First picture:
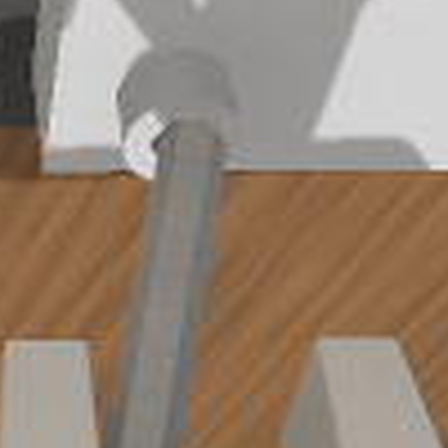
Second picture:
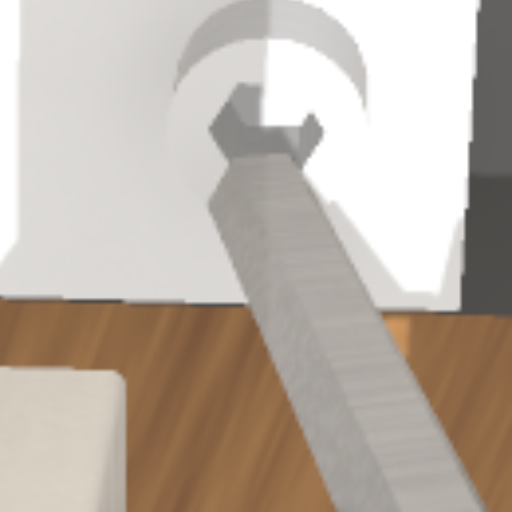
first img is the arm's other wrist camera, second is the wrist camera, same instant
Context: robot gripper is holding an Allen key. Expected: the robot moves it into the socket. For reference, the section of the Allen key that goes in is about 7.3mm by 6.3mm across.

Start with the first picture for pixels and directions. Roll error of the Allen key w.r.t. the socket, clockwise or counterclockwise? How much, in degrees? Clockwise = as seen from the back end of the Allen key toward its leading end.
Counterclockwise, 2°
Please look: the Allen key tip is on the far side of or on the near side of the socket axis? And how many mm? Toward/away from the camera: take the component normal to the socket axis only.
Near side, 3.2 mm
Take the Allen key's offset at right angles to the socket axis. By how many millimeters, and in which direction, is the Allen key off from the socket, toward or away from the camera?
3.2 mm toward the camera
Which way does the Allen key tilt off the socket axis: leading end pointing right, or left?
Right
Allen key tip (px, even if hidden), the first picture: [194, 139]
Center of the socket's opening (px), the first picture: [183, 143]
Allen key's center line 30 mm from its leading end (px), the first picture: [157, 352]
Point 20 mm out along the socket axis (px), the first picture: [207, 277]
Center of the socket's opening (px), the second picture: [266, 131]
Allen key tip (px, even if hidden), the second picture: [259, 196]
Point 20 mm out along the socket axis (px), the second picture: [249, 271]
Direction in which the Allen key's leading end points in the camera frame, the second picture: [-0.26, -0.36, 0.90]
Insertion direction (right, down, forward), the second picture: [-0.01, -0.38, 0.92]
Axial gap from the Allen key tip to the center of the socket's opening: 2.9 mm
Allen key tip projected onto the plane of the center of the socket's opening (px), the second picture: [262, 177]
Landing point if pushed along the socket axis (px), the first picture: [190, 121]
